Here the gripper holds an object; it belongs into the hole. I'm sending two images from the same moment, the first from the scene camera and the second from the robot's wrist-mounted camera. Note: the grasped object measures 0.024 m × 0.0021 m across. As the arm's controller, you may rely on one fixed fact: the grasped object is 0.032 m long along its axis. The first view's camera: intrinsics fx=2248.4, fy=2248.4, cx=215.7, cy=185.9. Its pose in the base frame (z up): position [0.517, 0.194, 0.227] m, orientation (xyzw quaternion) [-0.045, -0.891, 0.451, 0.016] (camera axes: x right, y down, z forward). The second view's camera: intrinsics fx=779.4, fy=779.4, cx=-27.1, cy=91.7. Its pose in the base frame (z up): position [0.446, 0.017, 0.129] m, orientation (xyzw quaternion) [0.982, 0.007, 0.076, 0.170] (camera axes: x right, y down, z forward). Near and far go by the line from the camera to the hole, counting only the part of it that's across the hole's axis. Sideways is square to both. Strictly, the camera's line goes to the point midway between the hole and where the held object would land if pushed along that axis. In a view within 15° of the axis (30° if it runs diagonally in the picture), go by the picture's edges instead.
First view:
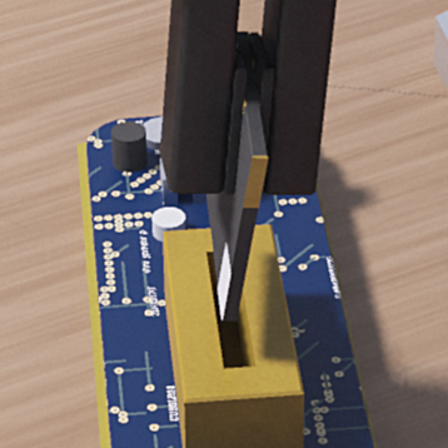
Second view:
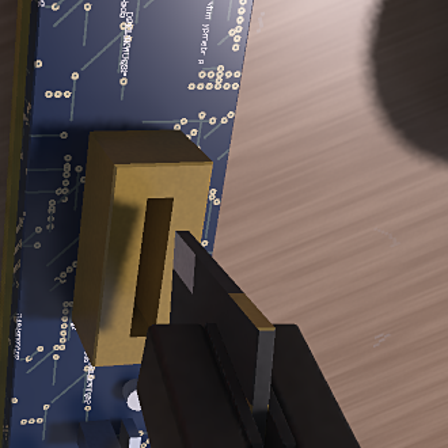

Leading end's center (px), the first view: [221, 257]
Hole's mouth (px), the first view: [230, 307]
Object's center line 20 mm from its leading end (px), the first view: [238, 156]
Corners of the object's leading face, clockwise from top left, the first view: [206, 195], [220, 196], [236, 322], [221, 322]
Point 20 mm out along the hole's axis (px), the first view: [228, 194]
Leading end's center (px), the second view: [176, 304]
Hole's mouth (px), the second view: [151, 269]
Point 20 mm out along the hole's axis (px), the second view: [202, 347]
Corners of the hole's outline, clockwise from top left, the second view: [147, 198], [174, 197], [154, 335], [129, 337]
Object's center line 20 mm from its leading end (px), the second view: [221, 371]
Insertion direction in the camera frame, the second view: [-0.15, -0.34, 0.93]
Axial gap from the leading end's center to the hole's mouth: 8.5 mm
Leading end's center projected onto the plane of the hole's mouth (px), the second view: [156, 273]
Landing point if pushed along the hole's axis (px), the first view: [221, 304]

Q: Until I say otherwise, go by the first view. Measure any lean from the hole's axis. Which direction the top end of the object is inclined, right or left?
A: It is inclined to the right.

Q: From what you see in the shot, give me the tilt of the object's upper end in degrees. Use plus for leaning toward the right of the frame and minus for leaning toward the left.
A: 7.5°

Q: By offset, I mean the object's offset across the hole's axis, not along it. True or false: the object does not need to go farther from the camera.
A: True

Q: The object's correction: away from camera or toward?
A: Toward the camera.

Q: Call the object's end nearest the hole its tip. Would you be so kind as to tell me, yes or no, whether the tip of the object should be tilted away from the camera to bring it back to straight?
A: No

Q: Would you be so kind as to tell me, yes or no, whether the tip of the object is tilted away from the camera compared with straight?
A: Yes

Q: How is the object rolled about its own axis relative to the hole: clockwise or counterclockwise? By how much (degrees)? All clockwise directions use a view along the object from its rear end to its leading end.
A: 0.4° counterclockwise

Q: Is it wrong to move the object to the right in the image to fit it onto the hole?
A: No

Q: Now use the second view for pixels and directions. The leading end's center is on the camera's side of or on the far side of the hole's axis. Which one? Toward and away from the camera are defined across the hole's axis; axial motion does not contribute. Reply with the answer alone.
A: Far side
